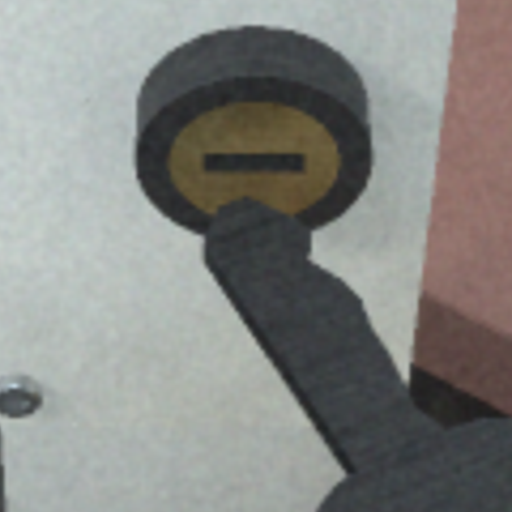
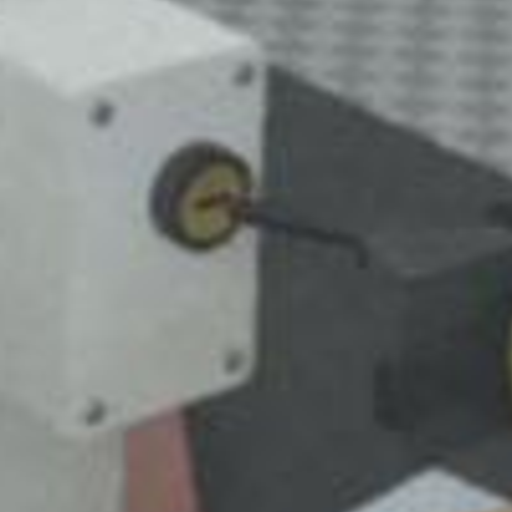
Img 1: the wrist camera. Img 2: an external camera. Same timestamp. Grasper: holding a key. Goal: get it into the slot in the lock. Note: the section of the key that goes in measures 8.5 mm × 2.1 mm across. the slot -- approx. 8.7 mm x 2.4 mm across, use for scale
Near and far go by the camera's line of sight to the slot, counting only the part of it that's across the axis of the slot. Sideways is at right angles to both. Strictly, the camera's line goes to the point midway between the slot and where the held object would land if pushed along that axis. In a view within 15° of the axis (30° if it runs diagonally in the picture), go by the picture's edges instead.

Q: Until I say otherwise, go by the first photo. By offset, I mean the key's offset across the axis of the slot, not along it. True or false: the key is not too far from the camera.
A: True

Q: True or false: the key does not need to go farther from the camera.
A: False

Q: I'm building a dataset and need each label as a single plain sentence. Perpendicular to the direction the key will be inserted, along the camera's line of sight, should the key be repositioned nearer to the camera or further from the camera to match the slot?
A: It should be repositioned further from the camera.

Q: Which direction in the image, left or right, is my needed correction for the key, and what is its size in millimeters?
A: Right, 1.9 mm

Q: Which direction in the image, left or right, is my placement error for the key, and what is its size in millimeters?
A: Left, 1.9 mm

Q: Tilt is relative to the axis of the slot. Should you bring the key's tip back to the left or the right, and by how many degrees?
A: The right, 27°

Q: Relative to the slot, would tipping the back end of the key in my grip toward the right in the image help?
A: No
